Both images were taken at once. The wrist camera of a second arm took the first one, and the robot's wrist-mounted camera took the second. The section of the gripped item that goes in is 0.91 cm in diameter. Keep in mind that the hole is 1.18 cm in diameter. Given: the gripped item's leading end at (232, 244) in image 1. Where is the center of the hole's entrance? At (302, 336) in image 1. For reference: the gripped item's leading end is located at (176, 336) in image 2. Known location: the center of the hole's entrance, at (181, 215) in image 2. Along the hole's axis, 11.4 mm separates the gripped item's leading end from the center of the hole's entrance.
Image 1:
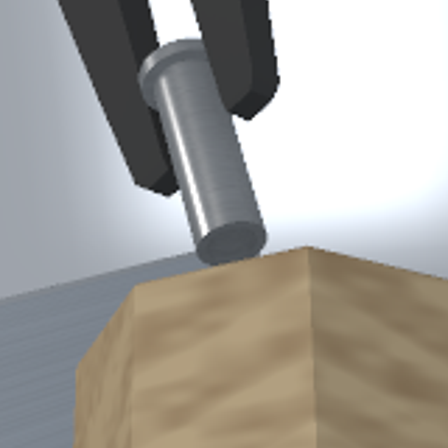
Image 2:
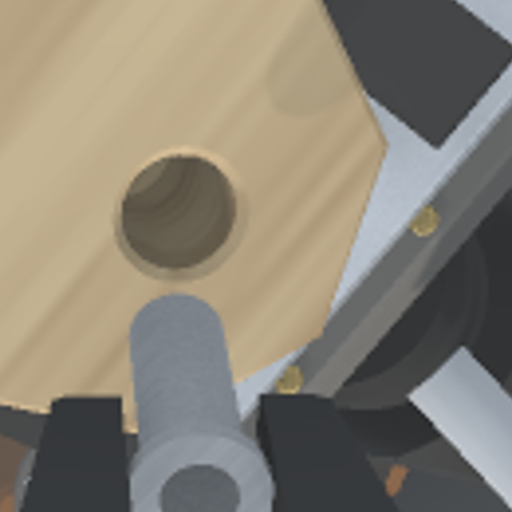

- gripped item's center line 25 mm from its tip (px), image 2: (196, 472)

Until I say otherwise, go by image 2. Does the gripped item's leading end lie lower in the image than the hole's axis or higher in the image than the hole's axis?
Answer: lower

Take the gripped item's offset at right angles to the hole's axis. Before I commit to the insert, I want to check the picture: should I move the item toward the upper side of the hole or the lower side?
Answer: Move it toward the upper side in the picture.
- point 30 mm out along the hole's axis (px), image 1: (294, 138)
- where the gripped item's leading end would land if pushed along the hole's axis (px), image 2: (148, 298)
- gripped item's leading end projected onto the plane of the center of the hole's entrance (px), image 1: (233, 323)
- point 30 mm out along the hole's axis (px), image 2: (267, 313)
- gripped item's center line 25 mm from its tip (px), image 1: (189, 95)

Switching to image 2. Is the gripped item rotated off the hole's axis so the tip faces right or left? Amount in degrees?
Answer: right, 10°

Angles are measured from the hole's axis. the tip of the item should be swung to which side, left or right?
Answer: left

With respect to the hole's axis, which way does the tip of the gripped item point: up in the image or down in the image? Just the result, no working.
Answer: up

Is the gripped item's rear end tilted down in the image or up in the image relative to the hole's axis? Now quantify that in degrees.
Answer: down, 7°
